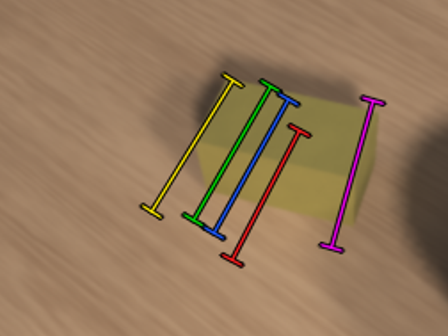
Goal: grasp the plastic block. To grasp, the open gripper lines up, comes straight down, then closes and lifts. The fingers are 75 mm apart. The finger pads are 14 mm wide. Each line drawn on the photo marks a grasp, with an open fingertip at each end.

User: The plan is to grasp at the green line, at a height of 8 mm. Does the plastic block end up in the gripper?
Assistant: Yes.
